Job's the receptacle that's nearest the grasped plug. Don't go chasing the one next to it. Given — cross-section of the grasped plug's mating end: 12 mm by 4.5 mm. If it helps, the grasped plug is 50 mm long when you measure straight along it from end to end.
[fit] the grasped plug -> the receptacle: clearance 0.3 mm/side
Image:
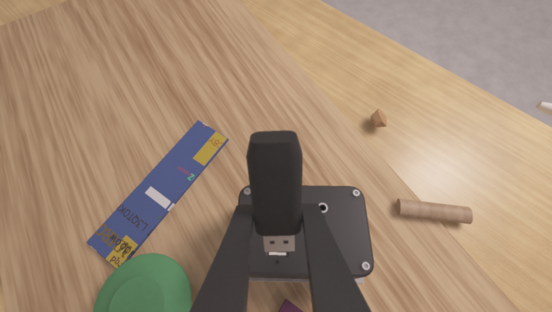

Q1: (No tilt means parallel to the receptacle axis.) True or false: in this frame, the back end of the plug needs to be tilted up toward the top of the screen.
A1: False
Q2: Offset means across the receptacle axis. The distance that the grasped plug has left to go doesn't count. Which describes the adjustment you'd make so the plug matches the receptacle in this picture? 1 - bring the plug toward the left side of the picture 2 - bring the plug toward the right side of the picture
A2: 1
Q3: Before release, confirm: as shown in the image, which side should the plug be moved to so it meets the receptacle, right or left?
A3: Left
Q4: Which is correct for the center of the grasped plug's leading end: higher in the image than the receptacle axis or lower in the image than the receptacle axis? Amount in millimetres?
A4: lower, 4 mm
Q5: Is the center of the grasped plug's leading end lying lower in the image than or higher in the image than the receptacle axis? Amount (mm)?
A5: lower, 4 mm
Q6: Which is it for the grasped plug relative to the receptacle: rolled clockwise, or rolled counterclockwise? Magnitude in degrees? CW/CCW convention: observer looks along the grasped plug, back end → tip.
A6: counterclockwise, 2°
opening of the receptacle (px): (277, 251)
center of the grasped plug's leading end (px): (279, 247)
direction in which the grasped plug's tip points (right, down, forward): [0.04, 0.86, 0.52]
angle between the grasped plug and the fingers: 93°
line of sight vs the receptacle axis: 8°
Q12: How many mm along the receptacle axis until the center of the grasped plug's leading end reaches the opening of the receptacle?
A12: Can't tell exactly when looking along the axis: about 36 to 52 mm. A side view would help.
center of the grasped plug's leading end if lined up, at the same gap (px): (276, 236)
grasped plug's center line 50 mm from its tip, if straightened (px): (277, 212)
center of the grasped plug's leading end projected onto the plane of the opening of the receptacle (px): (280, 259)
